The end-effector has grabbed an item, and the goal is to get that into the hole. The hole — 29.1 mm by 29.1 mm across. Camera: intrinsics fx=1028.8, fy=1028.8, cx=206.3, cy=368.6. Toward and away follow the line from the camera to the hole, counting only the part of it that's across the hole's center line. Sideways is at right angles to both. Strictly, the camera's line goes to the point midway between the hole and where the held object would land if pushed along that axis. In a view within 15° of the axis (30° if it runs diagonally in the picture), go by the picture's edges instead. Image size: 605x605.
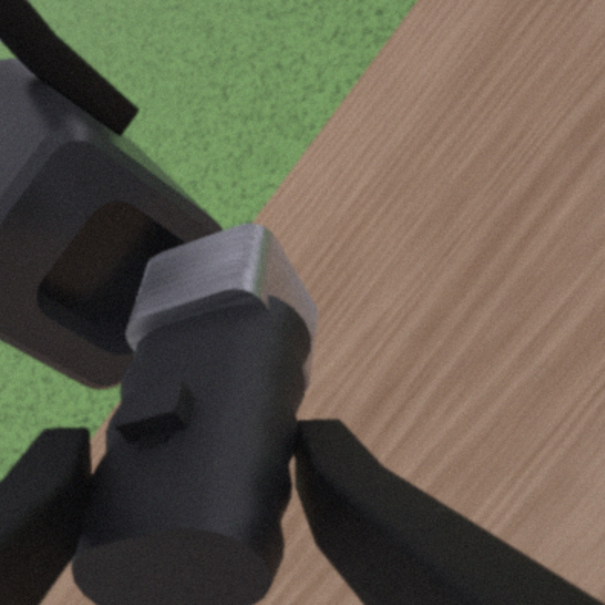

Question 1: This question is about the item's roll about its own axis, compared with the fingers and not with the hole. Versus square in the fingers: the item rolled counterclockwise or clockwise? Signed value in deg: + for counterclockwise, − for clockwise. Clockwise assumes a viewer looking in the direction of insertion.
28.2

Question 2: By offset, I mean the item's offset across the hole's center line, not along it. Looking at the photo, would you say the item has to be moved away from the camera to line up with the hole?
Yes

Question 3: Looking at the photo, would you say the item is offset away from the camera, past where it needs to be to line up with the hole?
No

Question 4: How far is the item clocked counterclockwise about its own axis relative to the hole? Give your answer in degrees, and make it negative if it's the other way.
-17.3

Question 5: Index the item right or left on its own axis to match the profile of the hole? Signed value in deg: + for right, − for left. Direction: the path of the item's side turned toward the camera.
-17.3

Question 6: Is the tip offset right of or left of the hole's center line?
right

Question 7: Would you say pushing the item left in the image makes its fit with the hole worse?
No

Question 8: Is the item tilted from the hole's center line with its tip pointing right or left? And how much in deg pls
33.2° right

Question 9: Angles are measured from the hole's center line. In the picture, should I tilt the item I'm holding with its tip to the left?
Yes

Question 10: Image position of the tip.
[233, 288]

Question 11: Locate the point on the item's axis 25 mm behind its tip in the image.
[212, 385]

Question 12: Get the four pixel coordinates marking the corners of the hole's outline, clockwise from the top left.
[111, 189], [211, 260], [128, 364], [24, 303]

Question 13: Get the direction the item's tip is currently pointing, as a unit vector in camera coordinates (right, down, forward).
[0.16, -0.69, 0.71]

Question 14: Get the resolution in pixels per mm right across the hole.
4.8

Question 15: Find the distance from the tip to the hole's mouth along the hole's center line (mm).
33

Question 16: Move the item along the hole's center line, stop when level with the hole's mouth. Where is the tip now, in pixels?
[169, 221]
